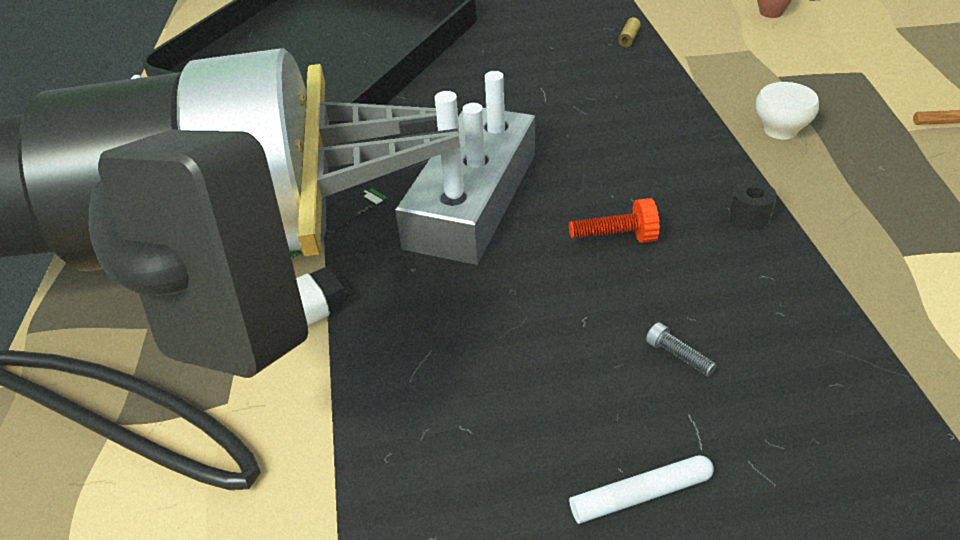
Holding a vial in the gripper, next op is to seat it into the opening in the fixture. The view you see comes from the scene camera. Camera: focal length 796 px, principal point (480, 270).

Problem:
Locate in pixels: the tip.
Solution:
(454, 196)

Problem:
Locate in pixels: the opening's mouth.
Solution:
(453, 196)

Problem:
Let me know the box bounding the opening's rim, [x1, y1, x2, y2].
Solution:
[440, 188, 466, 204]

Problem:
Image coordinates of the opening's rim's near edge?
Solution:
(454, 204)

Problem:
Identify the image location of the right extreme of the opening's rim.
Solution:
(466, 195)

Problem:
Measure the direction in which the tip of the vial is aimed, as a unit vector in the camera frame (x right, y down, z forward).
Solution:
[0.05, 0.73, 0.68]

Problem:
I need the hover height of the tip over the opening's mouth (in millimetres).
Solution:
1.0 mm

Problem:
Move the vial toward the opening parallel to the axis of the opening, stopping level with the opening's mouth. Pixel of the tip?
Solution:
(454, 198)

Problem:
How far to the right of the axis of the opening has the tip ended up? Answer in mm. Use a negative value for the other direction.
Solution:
0.6

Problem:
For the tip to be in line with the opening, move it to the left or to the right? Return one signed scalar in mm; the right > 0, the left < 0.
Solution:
-0.6

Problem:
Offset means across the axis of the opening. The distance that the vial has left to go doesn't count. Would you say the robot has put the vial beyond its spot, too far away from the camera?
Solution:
No
